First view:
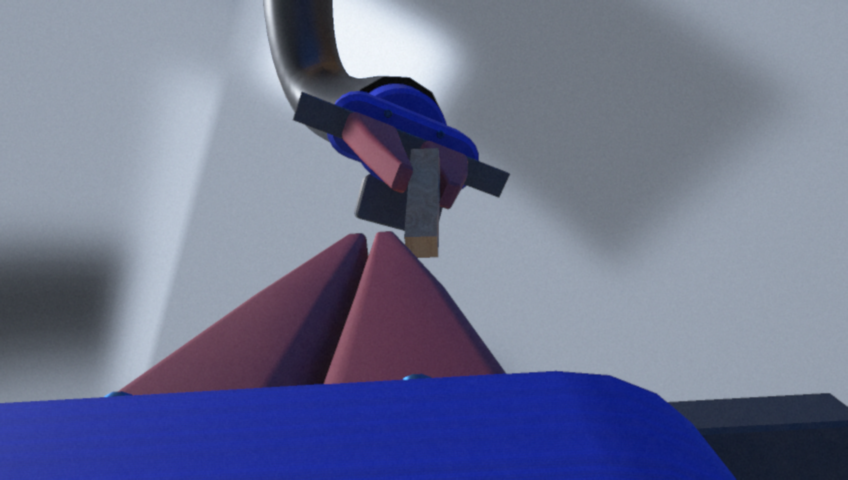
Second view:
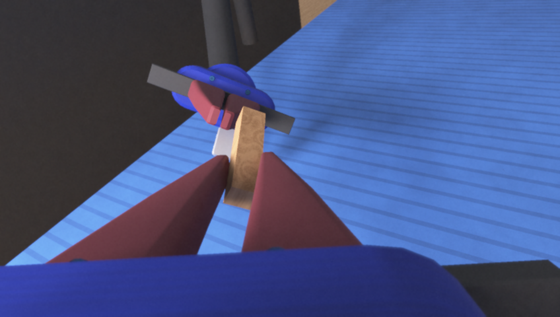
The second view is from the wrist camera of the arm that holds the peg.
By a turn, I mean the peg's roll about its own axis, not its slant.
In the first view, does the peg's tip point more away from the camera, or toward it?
toward

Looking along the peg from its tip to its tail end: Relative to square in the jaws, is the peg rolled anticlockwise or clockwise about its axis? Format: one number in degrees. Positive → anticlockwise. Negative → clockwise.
+27.2

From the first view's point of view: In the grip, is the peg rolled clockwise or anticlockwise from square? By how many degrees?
27.2° anticlockwise

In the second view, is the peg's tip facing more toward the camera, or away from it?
away
